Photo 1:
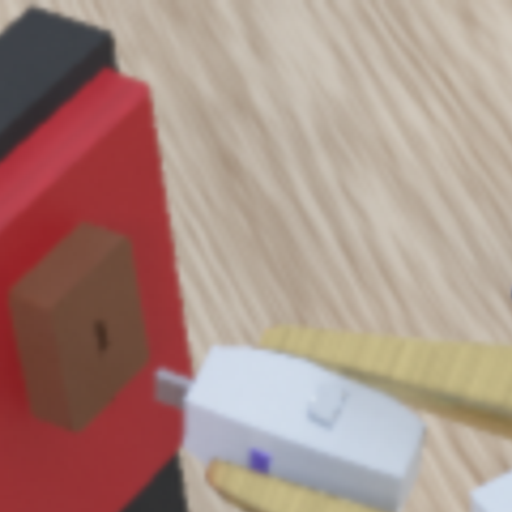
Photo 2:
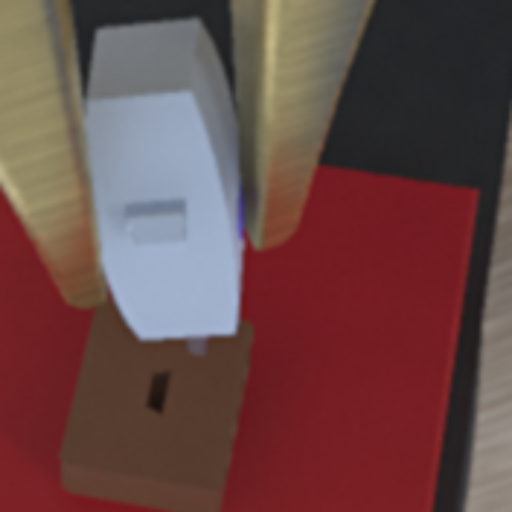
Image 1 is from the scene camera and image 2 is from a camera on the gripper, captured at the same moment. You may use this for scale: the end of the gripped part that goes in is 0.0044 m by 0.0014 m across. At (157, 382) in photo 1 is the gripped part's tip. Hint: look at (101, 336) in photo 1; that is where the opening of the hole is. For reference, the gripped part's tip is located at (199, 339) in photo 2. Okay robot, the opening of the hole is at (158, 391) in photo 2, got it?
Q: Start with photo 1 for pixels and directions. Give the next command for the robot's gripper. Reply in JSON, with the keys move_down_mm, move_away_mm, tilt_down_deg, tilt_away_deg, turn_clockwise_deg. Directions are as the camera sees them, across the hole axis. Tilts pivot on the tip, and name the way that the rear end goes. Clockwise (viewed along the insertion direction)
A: {"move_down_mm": -2.8, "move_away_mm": 2.2, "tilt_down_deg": 1, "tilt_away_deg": -17, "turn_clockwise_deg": 8}
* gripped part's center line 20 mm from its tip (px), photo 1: (322, 442)
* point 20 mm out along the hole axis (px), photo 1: (246, 390)
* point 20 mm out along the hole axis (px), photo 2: (161, 275)
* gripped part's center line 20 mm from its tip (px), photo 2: (164, 167)
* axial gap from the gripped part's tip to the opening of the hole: 1.02 cm
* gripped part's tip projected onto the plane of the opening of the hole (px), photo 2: (195, 395)
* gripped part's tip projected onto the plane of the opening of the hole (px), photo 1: (84, 355)
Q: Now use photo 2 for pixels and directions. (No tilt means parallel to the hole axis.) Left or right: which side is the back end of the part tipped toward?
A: Left
